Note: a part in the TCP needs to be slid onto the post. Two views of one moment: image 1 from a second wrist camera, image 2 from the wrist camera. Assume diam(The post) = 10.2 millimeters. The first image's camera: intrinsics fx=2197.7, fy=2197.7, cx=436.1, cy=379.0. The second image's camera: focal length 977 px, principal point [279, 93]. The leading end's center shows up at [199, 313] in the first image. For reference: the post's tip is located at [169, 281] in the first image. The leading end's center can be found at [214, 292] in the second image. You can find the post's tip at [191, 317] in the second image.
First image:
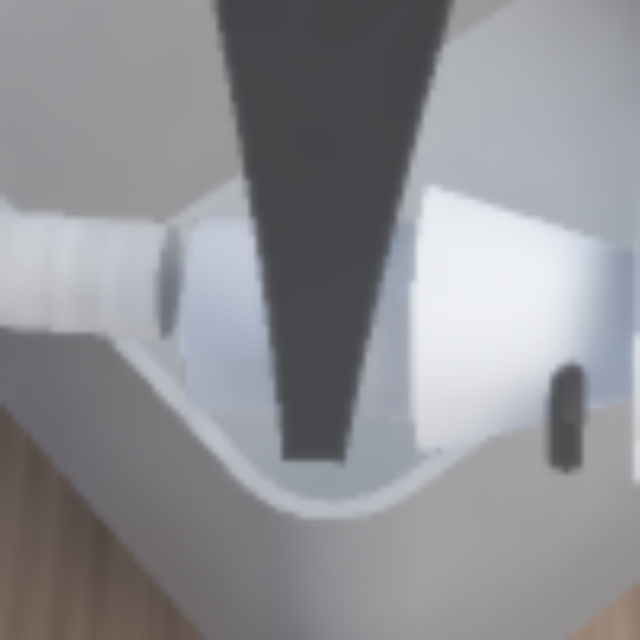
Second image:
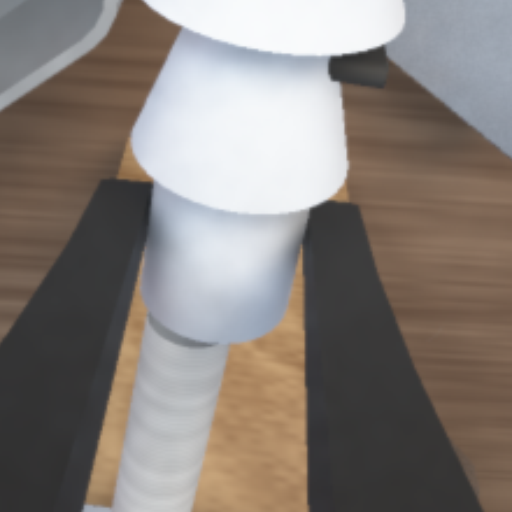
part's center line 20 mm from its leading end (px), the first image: [428, 319]
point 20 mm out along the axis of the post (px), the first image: [396, 298]
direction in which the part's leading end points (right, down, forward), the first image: [-0.99, -0.03, 0.10]
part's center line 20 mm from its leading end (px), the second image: [240, 147]
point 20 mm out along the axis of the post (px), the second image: [221, 170]
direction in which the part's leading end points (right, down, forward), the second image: [-0.17, 0.86, 0.48]
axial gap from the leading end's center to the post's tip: 2.9 mm
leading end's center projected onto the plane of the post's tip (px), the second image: [210, 312]
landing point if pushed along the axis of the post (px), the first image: [167, 310]
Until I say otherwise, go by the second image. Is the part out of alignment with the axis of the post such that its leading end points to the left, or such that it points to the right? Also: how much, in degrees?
right, 1 deg
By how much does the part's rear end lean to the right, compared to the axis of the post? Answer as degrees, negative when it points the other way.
-1
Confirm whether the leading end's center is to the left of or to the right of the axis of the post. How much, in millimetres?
right, 2.0 mm
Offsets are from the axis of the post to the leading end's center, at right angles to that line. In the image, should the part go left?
Yes
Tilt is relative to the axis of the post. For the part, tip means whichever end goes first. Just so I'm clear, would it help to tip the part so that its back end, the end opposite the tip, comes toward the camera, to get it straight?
No
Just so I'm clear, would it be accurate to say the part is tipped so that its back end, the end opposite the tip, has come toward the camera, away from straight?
Yes
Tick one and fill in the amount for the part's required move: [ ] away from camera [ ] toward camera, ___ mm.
Toward camera, 1.5 mm
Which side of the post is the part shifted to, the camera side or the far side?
The far side, 1.5 mm.
